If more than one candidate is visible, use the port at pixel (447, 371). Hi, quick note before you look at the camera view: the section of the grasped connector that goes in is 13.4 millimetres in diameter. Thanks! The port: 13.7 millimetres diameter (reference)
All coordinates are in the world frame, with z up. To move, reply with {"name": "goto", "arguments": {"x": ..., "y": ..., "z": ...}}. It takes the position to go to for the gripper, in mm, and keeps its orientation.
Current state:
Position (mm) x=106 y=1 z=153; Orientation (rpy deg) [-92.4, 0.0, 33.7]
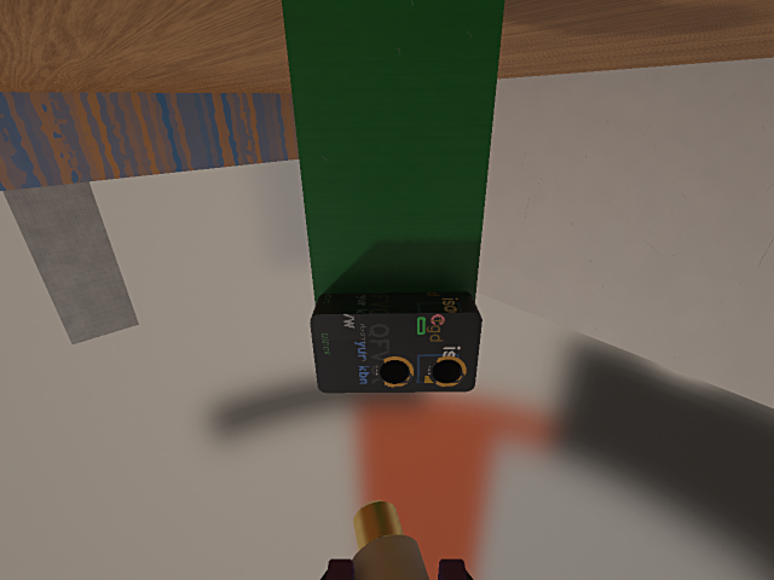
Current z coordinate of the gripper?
153
